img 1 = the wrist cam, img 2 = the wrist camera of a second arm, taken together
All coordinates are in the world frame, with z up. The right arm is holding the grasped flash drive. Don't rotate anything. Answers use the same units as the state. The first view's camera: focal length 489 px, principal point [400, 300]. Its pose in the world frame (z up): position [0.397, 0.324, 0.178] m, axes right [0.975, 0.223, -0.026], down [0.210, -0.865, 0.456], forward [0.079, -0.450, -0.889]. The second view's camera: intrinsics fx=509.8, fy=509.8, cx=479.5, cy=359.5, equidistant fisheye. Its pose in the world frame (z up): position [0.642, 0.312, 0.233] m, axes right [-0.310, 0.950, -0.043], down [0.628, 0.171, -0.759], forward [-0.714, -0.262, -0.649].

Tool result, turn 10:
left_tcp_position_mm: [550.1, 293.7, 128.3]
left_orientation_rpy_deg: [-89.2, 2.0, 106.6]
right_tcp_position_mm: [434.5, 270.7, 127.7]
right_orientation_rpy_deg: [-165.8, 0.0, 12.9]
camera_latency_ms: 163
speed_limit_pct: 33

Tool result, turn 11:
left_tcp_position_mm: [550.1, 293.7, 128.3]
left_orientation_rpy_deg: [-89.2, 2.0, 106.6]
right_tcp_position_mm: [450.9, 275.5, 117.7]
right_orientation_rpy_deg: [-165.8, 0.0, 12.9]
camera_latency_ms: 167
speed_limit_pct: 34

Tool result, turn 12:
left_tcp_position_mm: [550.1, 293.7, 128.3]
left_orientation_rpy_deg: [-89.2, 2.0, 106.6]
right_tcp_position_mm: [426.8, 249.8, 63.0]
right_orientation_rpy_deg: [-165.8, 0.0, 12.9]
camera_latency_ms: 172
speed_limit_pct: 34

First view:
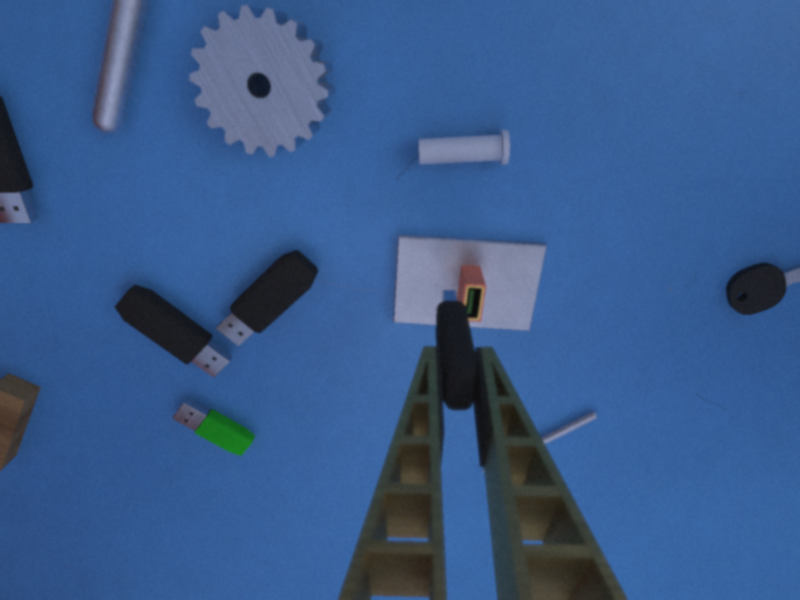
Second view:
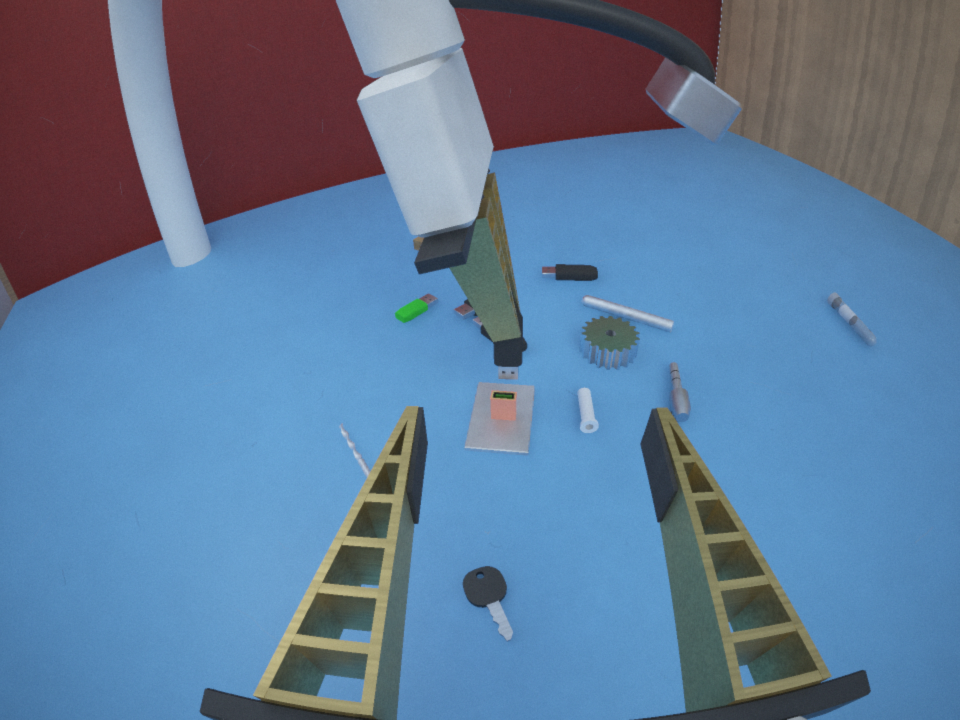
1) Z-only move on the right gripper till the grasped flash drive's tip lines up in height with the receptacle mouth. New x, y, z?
[426.8, 249.8, 56.7]
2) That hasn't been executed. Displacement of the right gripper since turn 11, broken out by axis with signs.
[-24.1, -25.7, -54.7]
